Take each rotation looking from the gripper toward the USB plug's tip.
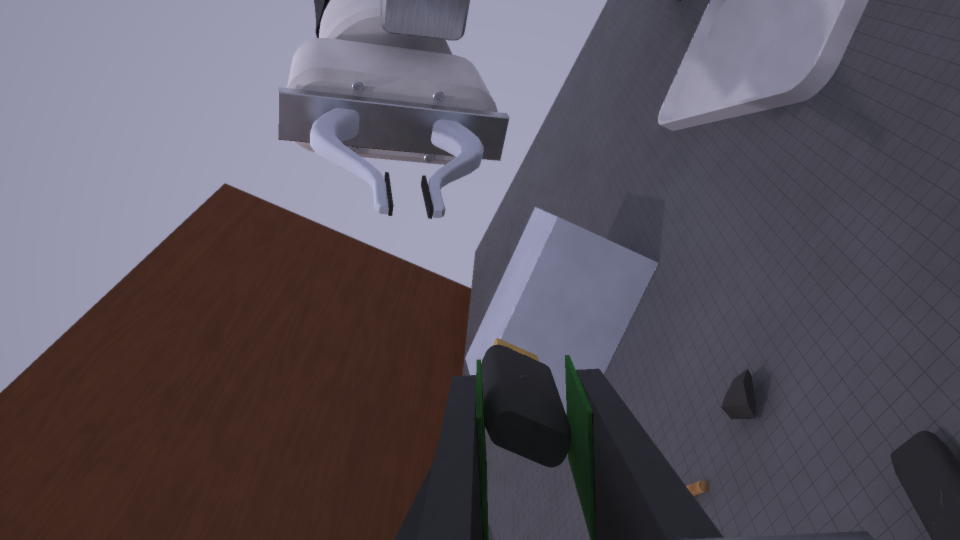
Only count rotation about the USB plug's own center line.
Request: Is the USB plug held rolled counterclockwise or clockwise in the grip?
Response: Clockwise
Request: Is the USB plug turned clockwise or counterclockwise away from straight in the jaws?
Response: Clockwise
